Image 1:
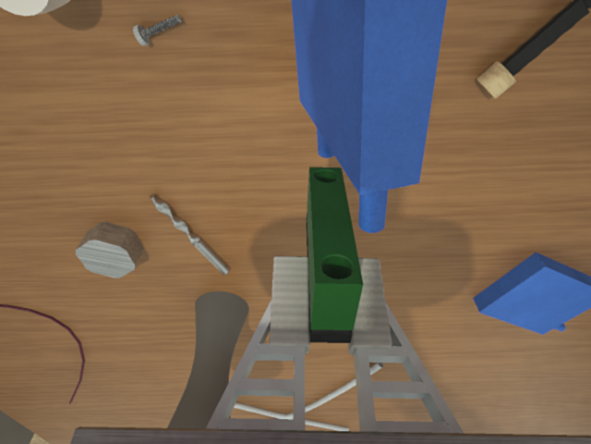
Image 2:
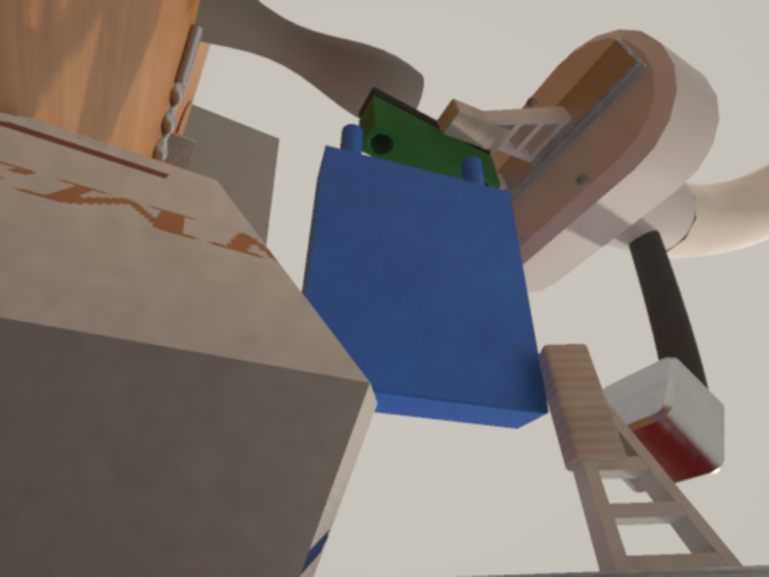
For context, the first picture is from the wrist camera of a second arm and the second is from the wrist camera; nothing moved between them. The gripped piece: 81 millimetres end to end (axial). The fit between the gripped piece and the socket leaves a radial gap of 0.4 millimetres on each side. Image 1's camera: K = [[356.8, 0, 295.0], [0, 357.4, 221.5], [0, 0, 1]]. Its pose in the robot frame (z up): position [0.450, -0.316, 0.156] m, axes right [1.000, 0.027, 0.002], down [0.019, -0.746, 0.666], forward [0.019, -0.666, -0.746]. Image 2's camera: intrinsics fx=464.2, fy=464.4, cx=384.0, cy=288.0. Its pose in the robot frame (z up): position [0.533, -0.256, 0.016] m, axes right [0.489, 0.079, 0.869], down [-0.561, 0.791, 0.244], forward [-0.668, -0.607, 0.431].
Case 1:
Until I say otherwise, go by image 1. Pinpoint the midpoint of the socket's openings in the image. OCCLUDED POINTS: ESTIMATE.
[330, 213]

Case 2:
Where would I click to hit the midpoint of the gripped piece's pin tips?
[346, 185]

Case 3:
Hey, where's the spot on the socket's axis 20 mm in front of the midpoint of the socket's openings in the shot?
[338, 144]

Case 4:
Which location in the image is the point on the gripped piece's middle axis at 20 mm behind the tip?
[346, 117]

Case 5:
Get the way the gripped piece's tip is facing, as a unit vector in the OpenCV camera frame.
[0.09, 0.77, 0.63]

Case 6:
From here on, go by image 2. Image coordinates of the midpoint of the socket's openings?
[432, 169]

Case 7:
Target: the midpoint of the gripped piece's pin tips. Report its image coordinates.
[413, 147]

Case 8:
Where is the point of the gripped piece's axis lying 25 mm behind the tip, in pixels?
[414, 208]

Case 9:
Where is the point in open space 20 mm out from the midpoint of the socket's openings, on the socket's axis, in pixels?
[439, 210]

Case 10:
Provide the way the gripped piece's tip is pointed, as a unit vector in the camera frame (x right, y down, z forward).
[0.02, -0.84, 0.54]

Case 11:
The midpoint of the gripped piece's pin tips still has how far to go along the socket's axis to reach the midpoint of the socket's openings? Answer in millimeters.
2.2 mm

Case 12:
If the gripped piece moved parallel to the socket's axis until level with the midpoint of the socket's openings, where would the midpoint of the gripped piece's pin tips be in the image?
[412, 143]

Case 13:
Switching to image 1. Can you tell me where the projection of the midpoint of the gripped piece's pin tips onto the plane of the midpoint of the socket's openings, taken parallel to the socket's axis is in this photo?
[345, 191]

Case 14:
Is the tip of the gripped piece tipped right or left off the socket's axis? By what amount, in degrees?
7 degrees right

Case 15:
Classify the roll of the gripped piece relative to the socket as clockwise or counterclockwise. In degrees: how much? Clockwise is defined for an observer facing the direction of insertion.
12 degrees counterclockwise

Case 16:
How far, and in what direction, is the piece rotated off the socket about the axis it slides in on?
12 degrees counterclockwise

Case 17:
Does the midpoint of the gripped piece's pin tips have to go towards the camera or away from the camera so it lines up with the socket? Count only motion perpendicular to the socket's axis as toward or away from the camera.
Towards

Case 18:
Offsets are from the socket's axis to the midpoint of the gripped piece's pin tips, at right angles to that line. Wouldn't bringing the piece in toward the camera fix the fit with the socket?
Yes

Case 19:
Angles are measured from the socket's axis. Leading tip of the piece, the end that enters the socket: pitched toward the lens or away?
Away

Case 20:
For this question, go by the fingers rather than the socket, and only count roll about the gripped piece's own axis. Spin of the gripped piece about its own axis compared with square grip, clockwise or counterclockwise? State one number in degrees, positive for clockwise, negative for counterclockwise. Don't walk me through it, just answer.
16

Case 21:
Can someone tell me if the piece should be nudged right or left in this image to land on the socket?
It should be nudged left.

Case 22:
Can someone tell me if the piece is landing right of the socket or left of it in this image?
It's landing right of it.
